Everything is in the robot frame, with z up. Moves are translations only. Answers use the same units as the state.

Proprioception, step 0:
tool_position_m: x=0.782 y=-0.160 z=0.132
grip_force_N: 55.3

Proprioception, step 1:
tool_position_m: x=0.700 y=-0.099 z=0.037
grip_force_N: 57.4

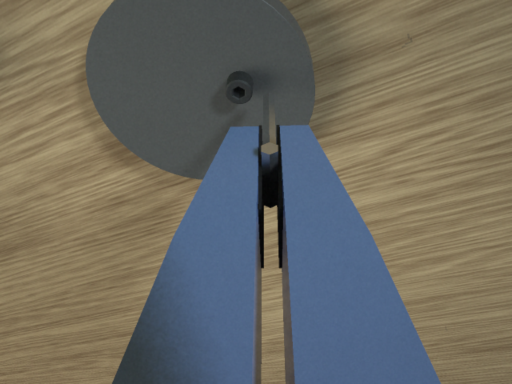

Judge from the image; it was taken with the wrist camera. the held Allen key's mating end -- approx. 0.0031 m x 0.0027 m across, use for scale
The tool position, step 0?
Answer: x=0.782 y=-0.160 z=0.132
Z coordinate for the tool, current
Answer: 0.037
